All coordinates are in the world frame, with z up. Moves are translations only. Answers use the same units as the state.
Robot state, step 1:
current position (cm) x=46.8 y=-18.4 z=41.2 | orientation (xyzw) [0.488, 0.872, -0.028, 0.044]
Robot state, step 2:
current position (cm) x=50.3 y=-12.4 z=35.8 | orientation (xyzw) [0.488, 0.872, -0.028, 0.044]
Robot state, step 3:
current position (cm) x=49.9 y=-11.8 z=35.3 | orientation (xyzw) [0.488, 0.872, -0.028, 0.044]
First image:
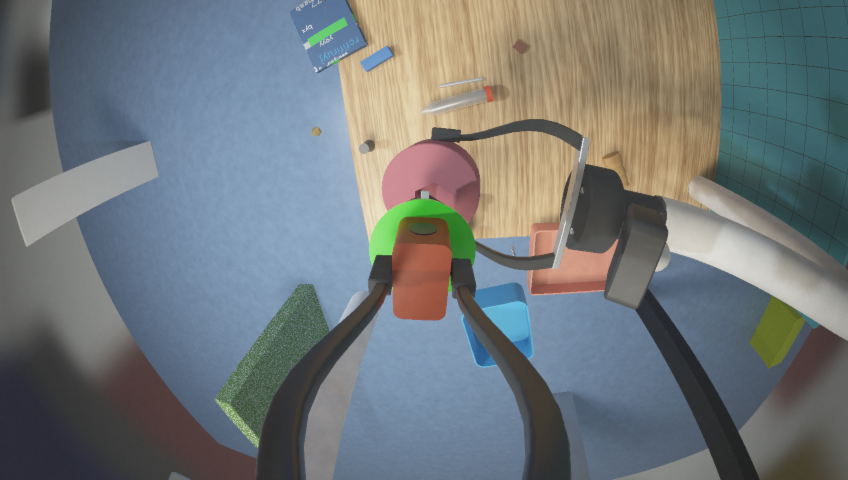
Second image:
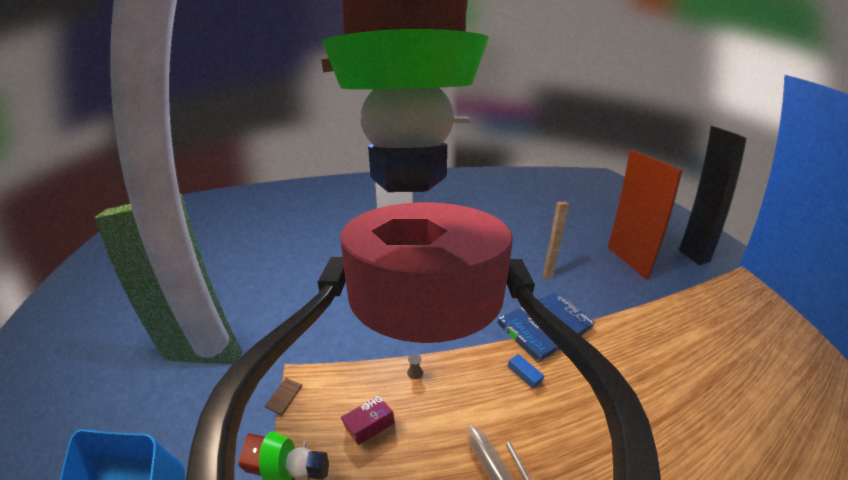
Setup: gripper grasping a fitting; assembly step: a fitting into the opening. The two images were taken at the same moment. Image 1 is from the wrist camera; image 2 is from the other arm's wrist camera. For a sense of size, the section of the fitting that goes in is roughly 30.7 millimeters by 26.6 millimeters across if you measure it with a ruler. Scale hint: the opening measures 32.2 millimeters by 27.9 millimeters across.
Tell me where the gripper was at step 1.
x=46.8 y=-18.4 z=41.2
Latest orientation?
[0.488, 0.872, -0.028, 0.044]
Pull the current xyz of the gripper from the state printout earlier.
x=49.9 y=-11.8 z=35.3
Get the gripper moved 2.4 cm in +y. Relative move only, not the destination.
x=0.0 y=2.4 z=0.0
